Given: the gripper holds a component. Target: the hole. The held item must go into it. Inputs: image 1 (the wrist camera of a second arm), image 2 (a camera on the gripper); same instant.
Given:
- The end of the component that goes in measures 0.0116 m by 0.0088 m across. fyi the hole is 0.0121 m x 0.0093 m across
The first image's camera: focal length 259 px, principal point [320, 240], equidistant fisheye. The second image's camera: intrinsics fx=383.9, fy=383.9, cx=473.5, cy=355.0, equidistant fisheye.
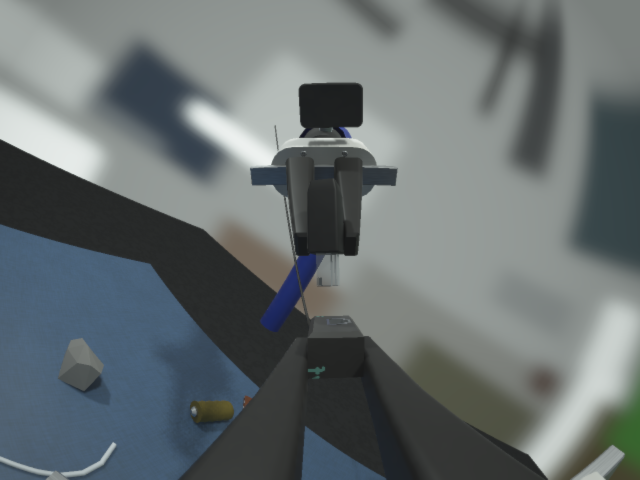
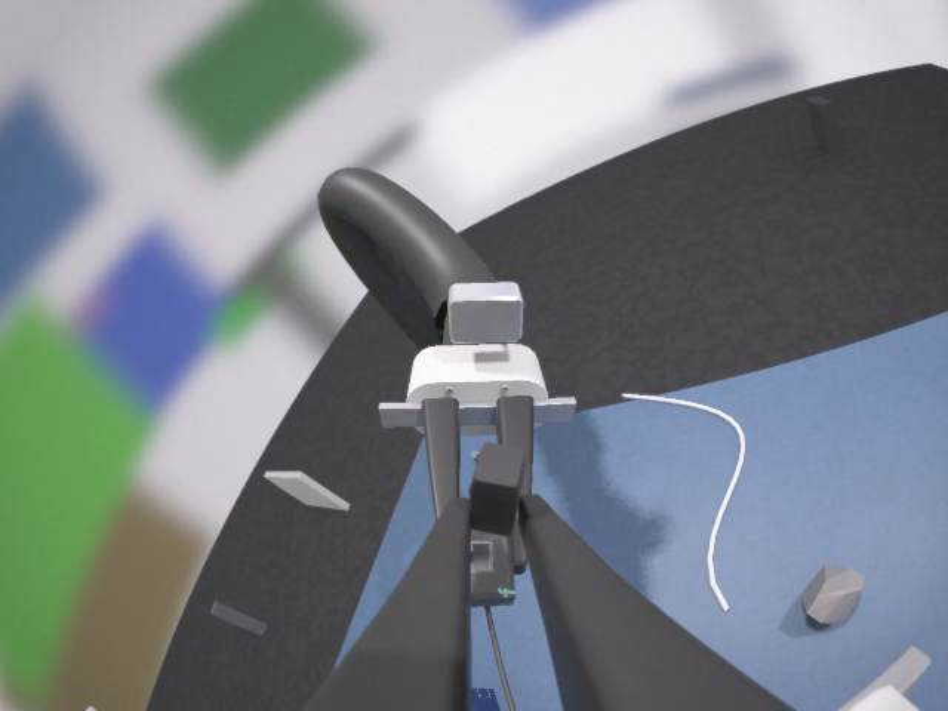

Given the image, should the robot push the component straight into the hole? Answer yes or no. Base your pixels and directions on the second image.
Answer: No. Turn the component 15.2 degrees counterclockwise, as seen from its back end. Shift the component 4 mm left and 5 mm closer to the camera. Then slide it straight in.
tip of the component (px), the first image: [326, 285]
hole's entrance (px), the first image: [336, 321]
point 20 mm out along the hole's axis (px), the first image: [336, 280]
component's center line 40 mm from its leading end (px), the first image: [325, 202]
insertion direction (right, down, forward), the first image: [0.01, 0.99, -0.12]
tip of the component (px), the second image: [493, 529]
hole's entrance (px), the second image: [481, 556]
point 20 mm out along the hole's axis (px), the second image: [481, 540]
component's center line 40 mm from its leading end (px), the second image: [498, 480]
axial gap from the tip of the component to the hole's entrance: 18 mm
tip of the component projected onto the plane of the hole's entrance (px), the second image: [492, 545]
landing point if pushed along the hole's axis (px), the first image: [326, 323]

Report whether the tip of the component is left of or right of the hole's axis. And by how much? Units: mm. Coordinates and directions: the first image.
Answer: left, 5 mm

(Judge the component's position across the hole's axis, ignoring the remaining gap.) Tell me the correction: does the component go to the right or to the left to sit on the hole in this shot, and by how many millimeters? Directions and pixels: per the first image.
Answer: To the right, 5 millimeters
